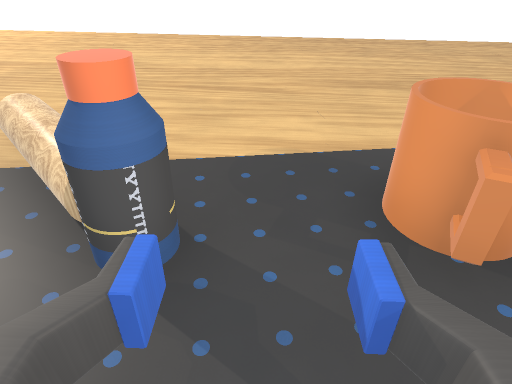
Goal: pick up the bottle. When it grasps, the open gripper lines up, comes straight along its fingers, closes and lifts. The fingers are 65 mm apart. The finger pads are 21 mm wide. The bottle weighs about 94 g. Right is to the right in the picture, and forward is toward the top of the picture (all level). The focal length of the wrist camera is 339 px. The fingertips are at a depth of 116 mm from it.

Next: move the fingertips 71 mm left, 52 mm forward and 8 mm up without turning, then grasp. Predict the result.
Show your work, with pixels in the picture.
Open fingertips: (31, 166) and (173, 169)
Their height above the table: 51 mm
Way in: clear.
The fingers overlap it by 17 mm from their tips.
Width at the pads: 43 mm
Once gripped, the pads press on it about 20° from head-on.
Weight: about 94 g
Center of mass: (122, 177)
The pads can hold that.
Answer: It's held firmly, and lifts cleanly.
